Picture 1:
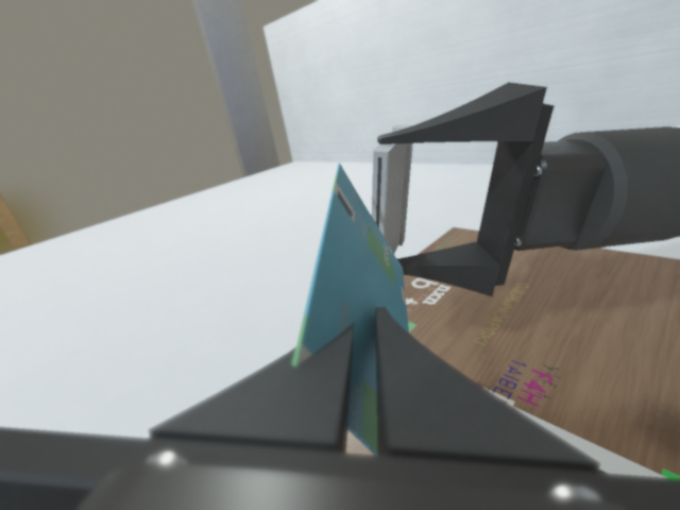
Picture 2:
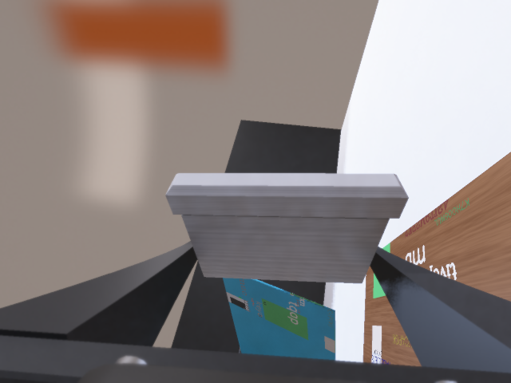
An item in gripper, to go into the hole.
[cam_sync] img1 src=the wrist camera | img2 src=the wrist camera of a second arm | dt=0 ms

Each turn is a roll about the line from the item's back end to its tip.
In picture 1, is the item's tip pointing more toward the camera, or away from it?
Away
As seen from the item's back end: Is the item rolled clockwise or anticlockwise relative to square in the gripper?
Anticlockwise
